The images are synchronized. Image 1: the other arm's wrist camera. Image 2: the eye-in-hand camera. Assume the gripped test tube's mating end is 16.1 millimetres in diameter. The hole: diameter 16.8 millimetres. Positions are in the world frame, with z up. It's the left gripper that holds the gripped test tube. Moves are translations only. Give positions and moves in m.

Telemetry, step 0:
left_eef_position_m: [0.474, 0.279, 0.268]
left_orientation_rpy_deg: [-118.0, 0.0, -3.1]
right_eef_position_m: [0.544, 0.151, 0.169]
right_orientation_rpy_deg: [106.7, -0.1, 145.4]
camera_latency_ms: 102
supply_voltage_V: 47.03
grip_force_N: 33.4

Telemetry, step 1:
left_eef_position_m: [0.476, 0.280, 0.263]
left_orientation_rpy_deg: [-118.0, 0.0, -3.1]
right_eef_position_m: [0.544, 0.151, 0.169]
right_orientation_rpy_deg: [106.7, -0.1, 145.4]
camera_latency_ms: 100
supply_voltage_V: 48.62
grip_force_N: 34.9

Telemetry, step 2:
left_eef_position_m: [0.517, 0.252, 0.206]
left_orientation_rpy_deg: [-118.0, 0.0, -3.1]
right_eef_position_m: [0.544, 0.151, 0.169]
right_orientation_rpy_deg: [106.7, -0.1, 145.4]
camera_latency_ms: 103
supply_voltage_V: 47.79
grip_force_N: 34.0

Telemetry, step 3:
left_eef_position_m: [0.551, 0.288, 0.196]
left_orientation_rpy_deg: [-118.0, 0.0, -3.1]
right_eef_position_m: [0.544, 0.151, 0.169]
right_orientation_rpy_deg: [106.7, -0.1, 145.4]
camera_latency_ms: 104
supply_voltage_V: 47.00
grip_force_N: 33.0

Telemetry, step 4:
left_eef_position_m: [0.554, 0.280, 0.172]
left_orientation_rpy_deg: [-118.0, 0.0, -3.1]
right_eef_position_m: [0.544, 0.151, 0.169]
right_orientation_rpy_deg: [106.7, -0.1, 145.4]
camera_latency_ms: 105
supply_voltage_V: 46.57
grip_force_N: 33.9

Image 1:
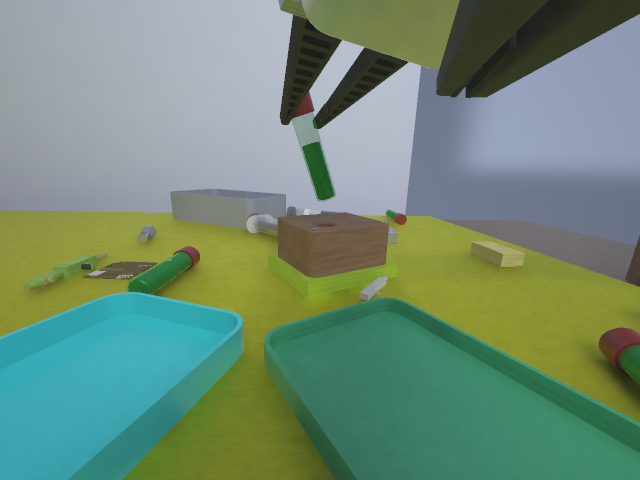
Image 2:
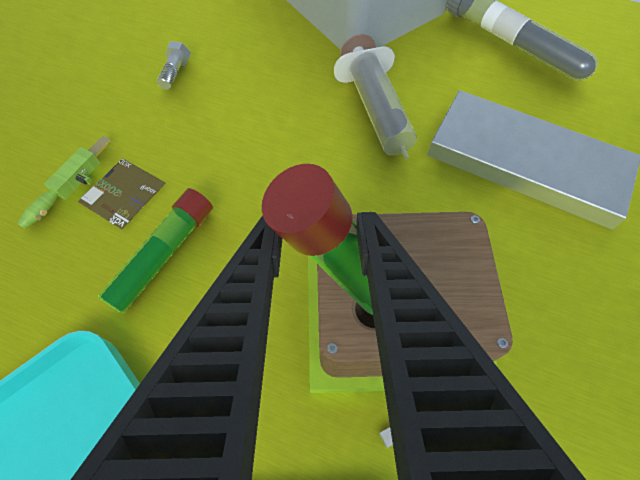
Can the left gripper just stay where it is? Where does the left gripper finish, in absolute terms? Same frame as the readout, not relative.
[0.554, 0.280, 0.172]
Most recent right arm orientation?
[106.7, -0.1, 145.4]
